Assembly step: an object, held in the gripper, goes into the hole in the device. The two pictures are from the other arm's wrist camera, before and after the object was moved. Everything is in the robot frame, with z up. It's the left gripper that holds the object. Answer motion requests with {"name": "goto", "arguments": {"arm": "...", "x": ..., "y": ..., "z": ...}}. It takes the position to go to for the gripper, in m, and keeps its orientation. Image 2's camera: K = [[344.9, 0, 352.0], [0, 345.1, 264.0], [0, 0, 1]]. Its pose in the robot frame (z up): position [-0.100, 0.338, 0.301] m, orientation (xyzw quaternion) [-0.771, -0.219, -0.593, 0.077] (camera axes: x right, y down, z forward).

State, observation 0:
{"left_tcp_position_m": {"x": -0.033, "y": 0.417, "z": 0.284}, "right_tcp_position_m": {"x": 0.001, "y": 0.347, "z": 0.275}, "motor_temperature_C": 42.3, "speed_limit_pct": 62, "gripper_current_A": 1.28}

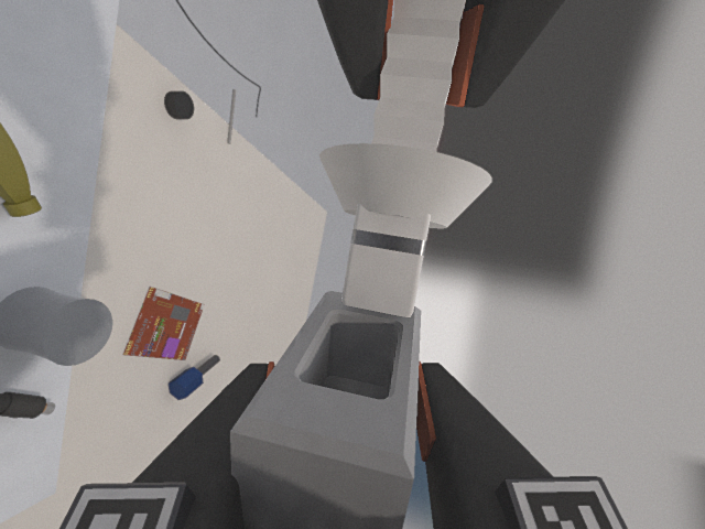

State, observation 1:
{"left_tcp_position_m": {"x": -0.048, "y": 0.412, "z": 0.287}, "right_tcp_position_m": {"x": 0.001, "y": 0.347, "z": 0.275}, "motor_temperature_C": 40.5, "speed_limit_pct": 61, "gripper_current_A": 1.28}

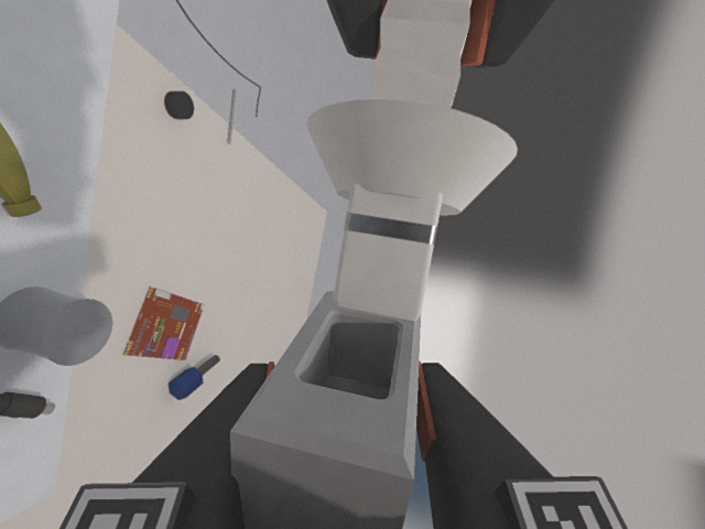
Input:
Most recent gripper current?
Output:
1.28 A

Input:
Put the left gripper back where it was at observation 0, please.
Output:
{"name": "goto", "arguments": {"arm": "left", "x": -0.033, "y": 0.417, "z": 0.284}}
